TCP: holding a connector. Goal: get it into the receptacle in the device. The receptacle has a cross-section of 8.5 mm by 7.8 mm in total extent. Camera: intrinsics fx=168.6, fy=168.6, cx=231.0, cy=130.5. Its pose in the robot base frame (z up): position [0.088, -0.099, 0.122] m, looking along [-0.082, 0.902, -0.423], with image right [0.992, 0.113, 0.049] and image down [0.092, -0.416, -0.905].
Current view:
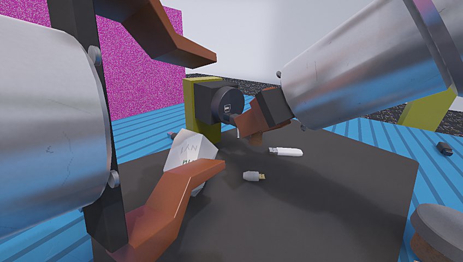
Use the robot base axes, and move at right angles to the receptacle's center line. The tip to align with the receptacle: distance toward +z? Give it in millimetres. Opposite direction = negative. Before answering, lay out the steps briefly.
Move toward the bottom of the picture ≈ -8.9 mm, along [-0.28, -0.34, -0.90]
Move away from the viewer ≈ 5.0 mm, along [0.57, 0.69, -0.44]
z: -8.9 × -0.9 + 5.0 × -0.44 = 5.8 mm
=> 5.8

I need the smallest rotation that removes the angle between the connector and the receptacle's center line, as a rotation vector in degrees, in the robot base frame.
[0, 0, 0]

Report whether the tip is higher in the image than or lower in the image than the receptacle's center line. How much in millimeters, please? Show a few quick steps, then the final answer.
Tip at (225, 115), receptacle at (227, 108)
Gap along the axis ≈ 6.0 mm
Pushed straight in, it lands at (221, 114)
Its miss has a component of 7.6 px toward the bottom of the picture
Scale that way ≈ 0.85 px/mm
Offset = 7.6 / 0.85 = 8.9 mm
=> Lower, 8.9 mm

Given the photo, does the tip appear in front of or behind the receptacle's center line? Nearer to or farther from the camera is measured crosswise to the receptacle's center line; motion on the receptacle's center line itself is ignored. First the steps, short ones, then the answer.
Tip at (225, 115), receptacle at (227, 108)
Gap along the axis ≈ 6.0 mm
Pushed straight in, it lands at (221, 114)
Its miss has a component of 3.0 px toward the viewer
Scale that way ≈ 0.59 px/mm
Offset = 3.0 / 0.59 = 5.1 mm
=> In front

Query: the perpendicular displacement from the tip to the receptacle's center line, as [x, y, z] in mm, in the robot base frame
[5.4, 6.5, 5.8]

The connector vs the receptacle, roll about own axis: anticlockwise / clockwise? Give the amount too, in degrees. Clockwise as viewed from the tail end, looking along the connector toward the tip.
Can't tell exactly from this view: somewhere between 10 deg clockwise and 40 deg anticlockwise. I'd look again from closer, or from another side.

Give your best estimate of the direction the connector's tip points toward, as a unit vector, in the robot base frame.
[-0.77, 0.63, 0.00]
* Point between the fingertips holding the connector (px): (245, 125)
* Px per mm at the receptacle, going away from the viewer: 0.6
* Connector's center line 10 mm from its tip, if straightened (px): (231, 118)
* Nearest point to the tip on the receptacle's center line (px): (230, 109)
